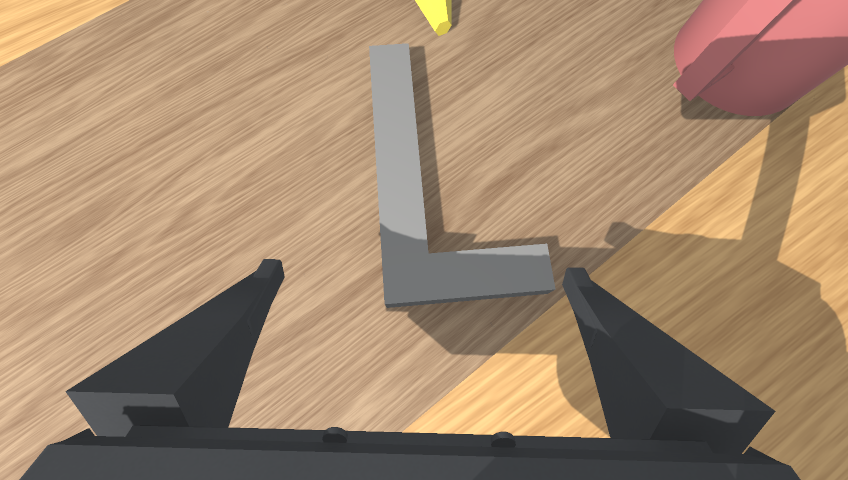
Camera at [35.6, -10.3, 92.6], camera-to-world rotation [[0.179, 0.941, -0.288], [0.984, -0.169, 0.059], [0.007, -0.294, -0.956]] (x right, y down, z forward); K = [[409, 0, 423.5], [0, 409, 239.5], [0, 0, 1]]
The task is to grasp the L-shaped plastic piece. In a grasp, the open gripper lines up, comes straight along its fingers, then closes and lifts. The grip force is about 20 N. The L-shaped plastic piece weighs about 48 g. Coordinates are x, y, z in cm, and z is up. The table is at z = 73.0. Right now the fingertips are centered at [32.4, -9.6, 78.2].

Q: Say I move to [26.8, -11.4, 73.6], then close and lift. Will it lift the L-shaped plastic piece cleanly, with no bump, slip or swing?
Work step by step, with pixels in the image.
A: Open fingertips: [268, 188] and [468, 194]
Their height above the table: 0.6 cm
Way in: clear.
The fingers overlap it by 1.4 cm from their tips.
Width at the pads: 2.1 cm
Once gripped, the pads press on it head-on.
Weight: about 48 g
Center of mass: [422, 194]
The pads can hold that.
Answer: Yes
